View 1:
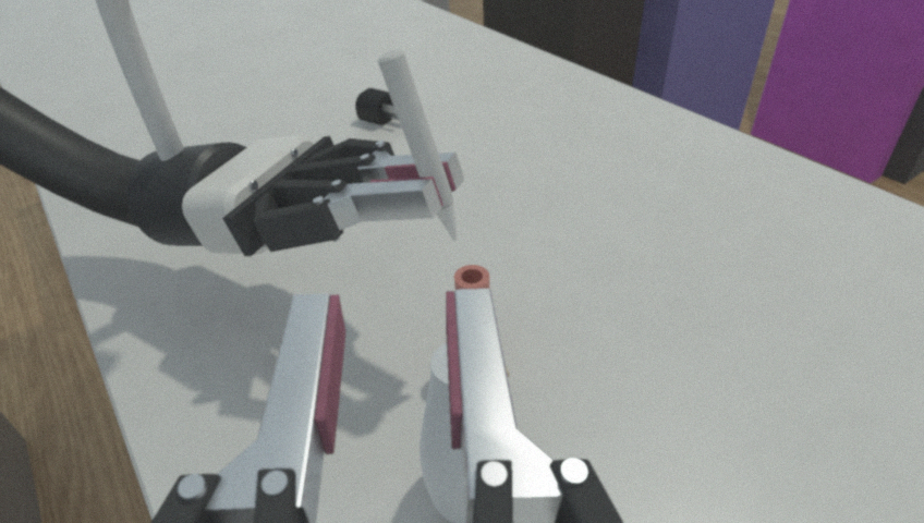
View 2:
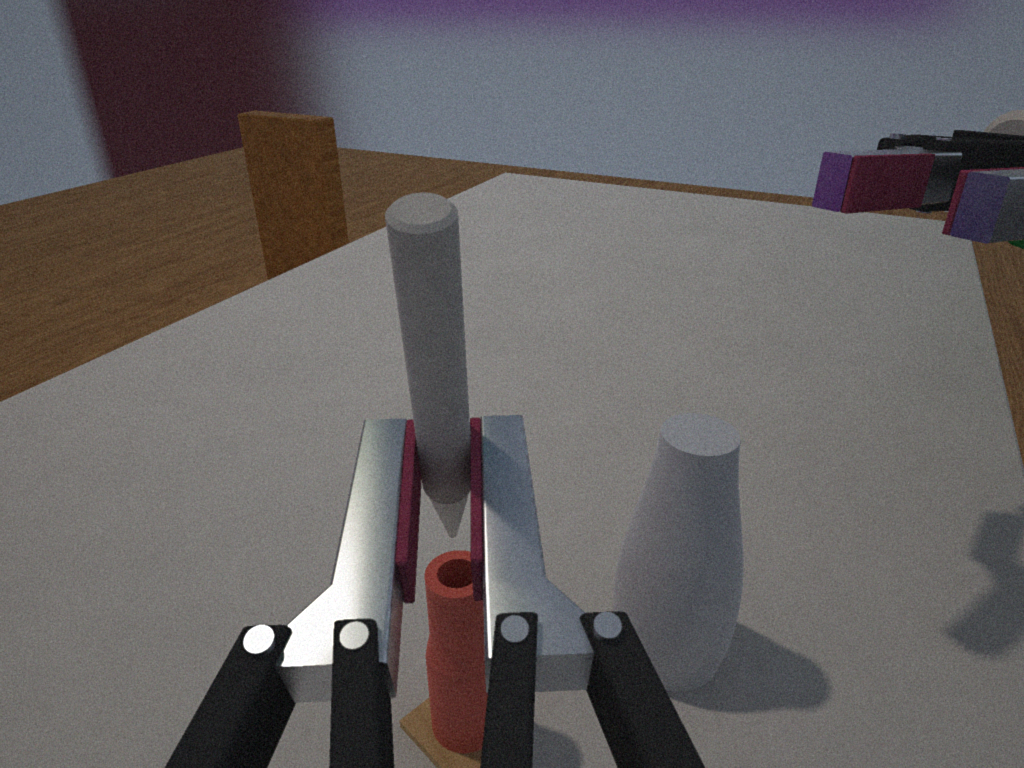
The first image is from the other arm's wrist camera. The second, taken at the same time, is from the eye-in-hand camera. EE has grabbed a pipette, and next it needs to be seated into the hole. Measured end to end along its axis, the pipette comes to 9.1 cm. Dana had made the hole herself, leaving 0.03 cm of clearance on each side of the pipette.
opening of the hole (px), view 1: (471, 276)
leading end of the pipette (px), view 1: (455, 239)
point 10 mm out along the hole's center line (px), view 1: (471, 260)
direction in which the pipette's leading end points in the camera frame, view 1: [0.29, 0.80, 0.52]
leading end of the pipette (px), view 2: (452, 534)
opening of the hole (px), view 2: (457, 573)
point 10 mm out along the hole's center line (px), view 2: (455, 545)
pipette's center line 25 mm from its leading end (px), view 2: (446, 471)
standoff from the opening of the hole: 20.8 mm
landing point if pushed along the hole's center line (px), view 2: (456, 595)
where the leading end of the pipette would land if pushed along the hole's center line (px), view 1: (457, 272)
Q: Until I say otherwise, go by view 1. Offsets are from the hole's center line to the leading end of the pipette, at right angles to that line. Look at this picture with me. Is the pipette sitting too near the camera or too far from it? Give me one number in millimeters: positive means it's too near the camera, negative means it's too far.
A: -3.6 mm
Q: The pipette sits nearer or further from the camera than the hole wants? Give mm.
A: Further, 3.6 mm.
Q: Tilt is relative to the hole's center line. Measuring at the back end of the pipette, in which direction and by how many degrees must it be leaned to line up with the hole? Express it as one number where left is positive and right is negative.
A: -14°
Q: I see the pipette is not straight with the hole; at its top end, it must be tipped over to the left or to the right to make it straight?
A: It must be tipped to the right.
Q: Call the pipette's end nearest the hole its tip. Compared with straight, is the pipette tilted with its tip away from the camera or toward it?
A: It's tilted with its tip toward the camera.
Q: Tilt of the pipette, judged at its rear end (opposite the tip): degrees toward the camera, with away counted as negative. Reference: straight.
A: -7°
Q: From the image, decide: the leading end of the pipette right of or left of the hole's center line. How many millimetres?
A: 7.2 mm left
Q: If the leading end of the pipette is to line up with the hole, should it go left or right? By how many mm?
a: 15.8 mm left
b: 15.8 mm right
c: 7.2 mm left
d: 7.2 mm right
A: d
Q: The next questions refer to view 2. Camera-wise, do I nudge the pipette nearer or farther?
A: farther
